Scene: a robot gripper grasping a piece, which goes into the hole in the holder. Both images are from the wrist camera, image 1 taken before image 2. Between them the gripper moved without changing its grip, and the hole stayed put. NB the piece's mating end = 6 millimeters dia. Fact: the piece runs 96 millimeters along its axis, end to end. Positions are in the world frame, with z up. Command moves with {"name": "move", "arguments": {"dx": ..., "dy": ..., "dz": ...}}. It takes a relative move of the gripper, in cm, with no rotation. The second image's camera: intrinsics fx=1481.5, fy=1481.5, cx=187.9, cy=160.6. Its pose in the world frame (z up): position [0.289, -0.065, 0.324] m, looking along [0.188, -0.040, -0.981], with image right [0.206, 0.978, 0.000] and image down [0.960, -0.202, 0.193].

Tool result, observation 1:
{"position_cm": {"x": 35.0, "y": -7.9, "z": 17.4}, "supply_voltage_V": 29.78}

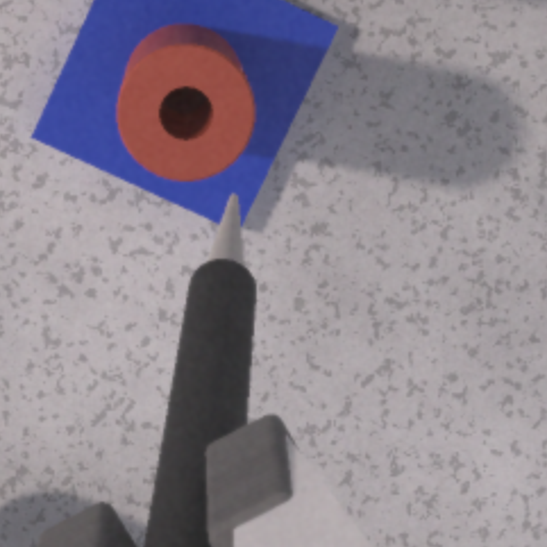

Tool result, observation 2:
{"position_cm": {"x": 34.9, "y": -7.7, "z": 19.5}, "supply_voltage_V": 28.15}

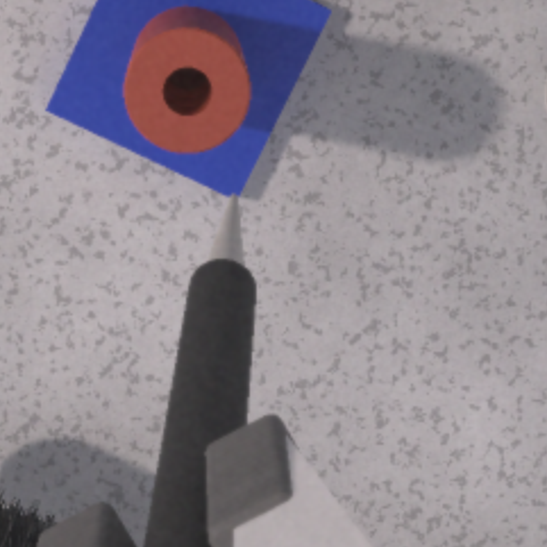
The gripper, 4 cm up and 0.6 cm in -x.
{"name": "move", "arguments": {"dx": -0.6, "dy": 0.0, "dz": 4.0}}
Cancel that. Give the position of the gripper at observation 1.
{"x": 35.0, "y": -7.9, "z": 17.4}
